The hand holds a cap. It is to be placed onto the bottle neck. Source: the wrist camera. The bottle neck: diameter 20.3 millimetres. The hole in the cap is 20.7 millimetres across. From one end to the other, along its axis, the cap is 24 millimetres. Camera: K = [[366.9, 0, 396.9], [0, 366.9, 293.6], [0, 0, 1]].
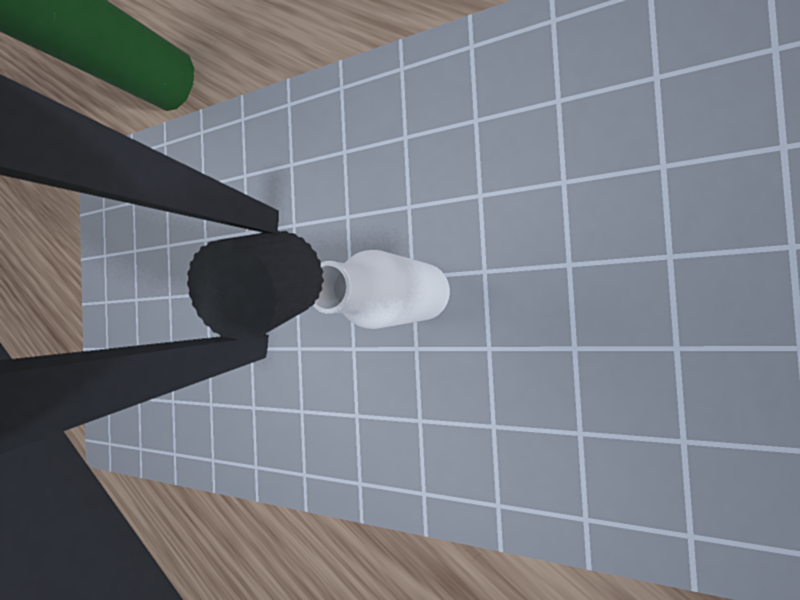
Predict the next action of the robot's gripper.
Tilt the cap's rear end 15 degrees up in the image and 7 degrees away from the camera, pivoting on its leading end. Shift the cap 0.004 m down in the image and 0.003 m away from the camera. Then slide it straight on.
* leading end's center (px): [285, 273]
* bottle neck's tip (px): [327, 287]
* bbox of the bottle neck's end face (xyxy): [306, 261, 349, 312]
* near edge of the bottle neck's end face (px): [349, 288]
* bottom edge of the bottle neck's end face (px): [325, 312]
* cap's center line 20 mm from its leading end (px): [242, 288]
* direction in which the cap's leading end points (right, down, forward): [0.28, -0.25, 0.93]
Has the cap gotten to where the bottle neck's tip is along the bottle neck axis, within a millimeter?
no
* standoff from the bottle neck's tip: 0.028 m
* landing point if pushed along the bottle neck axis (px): [333, 277]
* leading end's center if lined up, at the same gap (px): [277, 284]
